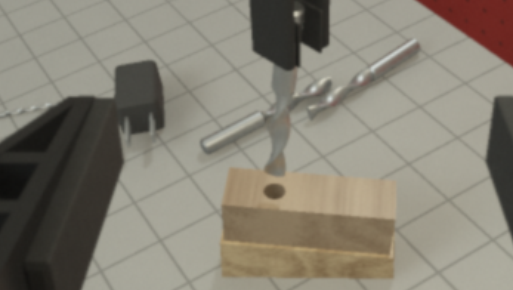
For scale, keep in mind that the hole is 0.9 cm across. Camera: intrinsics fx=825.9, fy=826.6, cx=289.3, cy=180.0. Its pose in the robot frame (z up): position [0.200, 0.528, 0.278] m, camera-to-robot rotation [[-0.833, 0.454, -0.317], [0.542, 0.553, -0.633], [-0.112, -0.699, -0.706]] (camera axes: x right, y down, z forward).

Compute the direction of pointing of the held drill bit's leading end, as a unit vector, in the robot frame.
[0.16, -0.12, -0.98]
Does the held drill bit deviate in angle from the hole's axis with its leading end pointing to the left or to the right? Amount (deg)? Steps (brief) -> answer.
Leading end at (274,172)
30 mm back along its center line: (280,115)
If it were straight, that would be at (274,115)
The difference has a component of 5.9 px to the right
At about 2.74 px/mm, that's 5.9 / 2.74 = 2.2 mm
Its back end leans asin(2.2 / 30) = 4° that way, so its leading end points to the left
=> left, 4 degrees
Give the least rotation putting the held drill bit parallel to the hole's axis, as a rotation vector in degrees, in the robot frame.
[2, 4, 0]
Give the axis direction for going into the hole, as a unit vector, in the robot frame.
[0.10, -0.08, -0.99]
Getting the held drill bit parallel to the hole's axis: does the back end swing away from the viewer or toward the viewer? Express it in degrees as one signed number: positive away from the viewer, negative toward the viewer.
0
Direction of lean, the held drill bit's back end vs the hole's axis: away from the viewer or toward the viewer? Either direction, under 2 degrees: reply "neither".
neither
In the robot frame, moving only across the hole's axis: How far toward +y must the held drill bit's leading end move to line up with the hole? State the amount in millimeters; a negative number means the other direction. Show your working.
Move to the right ≈ 0.0 mm, along [-0.84, 0.53, -0.13]
Move away from the viewer ≈ 0.1 mm, along [-0.54, -0.84, 0.01]
y: 0.0 × 0.53 + 0.1 × -0.84 = -0.1 mm
=> -0.1
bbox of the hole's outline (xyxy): [263, 183, 285, 199]
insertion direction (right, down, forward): [-0.01, 0.69, 0.72]
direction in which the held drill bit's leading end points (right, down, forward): [-0.09, 0.69, 0.72]
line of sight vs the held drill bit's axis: 45 degrees
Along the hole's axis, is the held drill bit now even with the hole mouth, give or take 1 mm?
no
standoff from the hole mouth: 10.7 mm
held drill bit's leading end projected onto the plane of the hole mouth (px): (274,191)
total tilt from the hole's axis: 4 degrees
